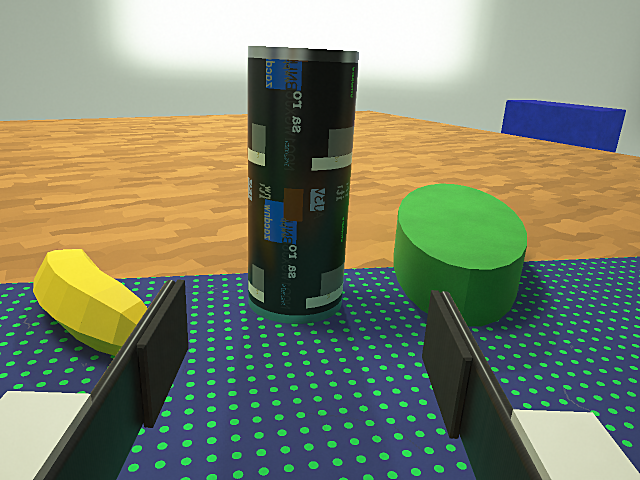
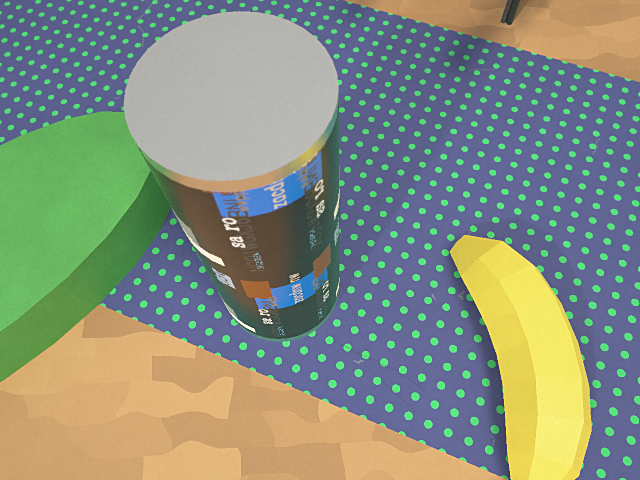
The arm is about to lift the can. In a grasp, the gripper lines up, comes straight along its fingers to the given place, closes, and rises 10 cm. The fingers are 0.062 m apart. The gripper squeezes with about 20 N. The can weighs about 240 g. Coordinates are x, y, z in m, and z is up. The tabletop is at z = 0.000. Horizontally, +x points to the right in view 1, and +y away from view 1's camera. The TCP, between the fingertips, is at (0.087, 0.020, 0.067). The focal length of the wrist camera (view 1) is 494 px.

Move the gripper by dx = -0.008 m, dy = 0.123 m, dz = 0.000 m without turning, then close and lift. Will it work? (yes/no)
no
